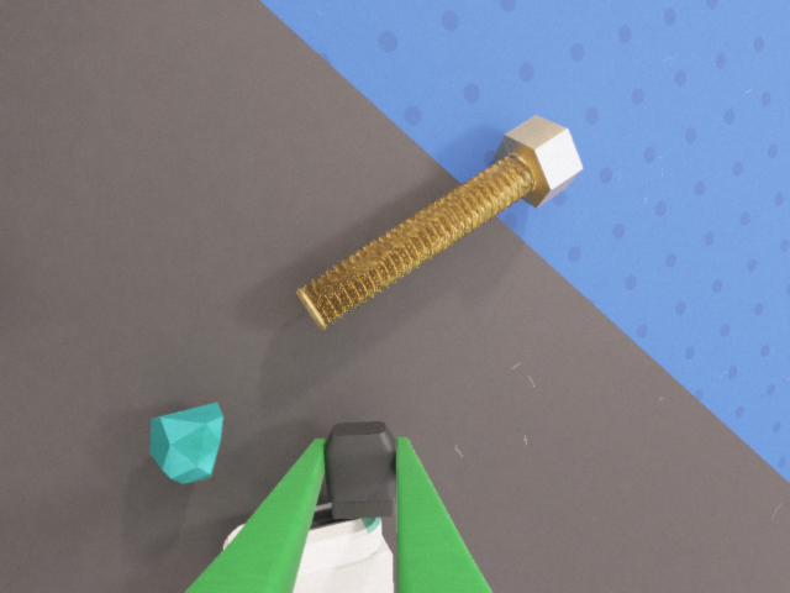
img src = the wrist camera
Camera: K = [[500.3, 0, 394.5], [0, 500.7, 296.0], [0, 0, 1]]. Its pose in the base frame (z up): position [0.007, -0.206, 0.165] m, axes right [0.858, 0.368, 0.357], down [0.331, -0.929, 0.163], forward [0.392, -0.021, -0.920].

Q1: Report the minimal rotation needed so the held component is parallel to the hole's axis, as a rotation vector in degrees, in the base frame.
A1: [-1, 0, -2]
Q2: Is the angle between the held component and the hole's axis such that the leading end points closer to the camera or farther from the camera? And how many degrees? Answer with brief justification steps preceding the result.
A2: Leading end at [364, 511]
30 mm back along its center line: [358, 428]
If it were straight, that would be at [362, 427]
The difference has a component of 0.8 px closer to the camera
At about 1.35 px/mm, that's 0.8 / 1.35 = 0.6 mm
Its tail end leans asin(0.6 / 30) = 1° that way, so its leading end points farther from the camera
Answer: Farther, 1°
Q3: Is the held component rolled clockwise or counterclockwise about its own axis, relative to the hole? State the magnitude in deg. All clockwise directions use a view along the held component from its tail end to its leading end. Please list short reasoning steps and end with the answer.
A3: Across its leading end, its midline runs from [333, 512] to [395, 510]
Matched to the hole, that would run from [334, 519] to [393, 503]
So it's rolled about 21° clockwise
Answer: Clockwise, 21°
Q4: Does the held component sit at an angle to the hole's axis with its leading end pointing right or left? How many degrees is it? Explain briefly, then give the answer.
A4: Leading end at [364, 511]
30 mm back along its center line: [358, 428]
If it were straight, that would be at [362, 427]
The difference has a component of 3.3 px left
At about 3.1 px/mm, that's 3.3 / 3.1 = 1.1 mm
Its tail end leans asin(1.1 / 30) = 2° that way, so its leading end points right
Answer: Right, 2°
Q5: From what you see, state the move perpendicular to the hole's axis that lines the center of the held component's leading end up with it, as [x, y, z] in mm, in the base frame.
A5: [-10.7, -4.8, -4.1]
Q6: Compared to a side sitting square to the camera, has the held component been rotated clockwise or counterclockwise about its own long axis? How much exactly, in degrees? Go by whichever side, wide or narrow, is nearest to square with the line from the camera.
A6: Clockwise, 6°
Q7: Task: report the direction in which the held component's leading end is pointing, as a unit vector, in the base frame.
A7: [0.44, -0.90, -0.01]
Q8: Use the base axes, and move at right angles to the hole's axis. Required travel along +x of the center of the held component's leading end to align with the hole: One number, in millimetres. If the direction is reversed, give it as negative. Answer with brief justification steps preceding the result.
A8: Move right ≈ -12.4 mm, along [0.88, 0.40, 0.24]
Move farther from the camera ≈ 1.2 mm, along [0.22, 0.10, -0.97]
x: -12.4 × 0.88 + 1.2 × 0.22 = -10.6 mm
Answer: -10.6
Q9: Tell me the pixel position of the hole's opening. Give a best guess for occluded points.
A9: [327, 517]
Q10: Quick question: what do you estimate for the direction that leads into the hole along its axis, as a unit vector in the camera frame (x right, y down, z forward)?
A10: [0.01, 0.98, 0.18]
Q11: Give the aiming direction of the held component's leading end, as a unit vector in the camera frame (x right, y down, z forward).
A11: [0.05, 0.98, 0.20]
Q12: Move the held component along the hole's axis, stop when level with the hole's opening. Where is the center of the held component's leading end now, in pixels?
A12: [364, 516]
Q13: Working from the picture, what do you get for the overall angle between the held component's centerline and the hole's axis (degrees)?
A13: 2°
